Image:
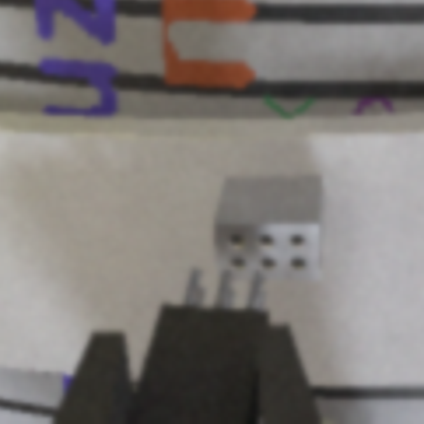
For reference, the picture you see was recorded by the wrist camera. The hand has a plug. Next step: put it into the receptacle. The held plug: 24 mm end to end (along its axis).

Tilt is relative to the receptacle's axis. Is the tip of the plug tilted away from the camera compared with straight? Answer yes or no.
no
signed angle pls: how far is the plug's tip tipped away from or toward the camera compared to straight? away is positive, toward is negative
-10.9°
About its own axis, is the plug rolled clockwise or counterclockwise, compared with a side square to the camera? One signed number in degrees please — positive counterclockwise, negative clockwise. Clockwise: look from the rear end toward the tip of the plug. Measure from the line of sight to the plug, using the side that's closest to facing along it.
12.8
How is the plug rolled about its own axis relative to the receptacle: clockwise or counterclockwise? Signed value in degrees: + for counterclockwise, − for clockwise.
0.2
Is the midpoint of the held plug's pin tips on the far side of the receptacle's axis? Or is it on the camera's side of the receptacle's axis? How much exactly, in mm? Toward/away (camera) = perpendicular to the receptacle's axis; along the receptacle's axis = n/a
Far side, 1.9 mm
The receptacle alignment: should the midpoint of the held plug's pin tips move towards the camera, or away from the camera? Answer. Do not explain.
Towards
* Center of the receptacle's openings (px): (266, 253)
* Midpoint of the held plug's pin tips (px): (229, 282)
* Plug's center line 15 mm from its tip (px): (204, 383)
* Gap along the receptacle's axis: 4.4 mm
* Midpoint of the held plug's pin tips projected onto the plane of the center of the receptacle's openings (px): (234, 260)
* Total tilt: 10.9°
